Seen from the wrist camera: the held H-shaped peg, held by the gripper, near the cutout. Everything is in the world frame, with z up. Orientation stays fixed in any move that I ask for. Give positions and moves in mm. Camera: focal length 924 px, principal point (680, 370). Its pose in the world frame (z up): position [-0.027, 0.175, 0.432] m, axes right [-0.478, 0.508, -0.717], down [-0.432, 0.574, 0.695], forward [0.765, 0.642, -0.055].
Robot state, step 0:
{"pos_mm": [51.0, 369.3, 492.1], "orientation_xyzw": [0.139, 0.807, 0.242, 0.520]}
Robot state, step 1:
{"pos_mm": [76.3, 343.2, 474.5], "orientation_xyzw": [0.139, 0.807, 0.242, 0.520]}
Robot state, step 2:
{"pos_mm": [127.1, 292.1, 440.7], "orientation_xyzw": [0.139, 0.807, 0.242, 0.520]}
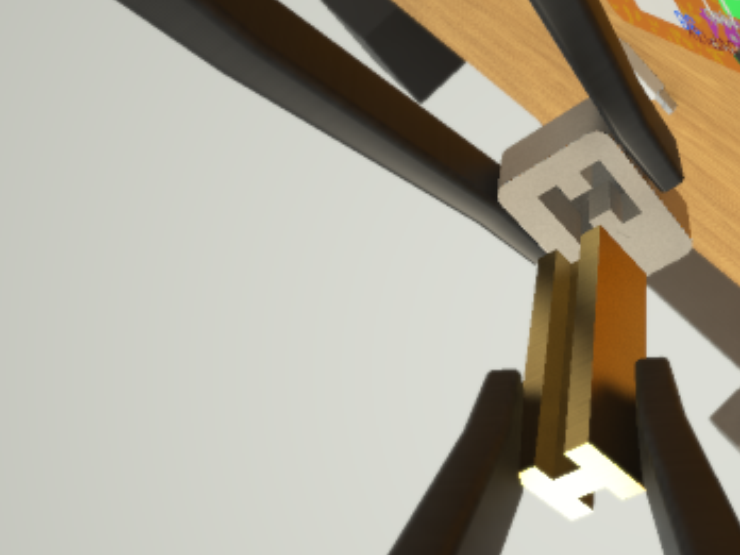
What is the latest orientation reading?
[0.139, 0.807, 0.242, 0.520]

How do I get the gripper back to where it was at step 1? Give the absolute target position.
[76.3, 343.2, 474.5]

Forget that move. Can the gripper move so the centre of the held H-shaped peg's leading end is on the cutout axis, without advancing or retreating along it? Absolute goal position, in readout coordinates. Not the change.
[126.2, 288.7, 439.1]
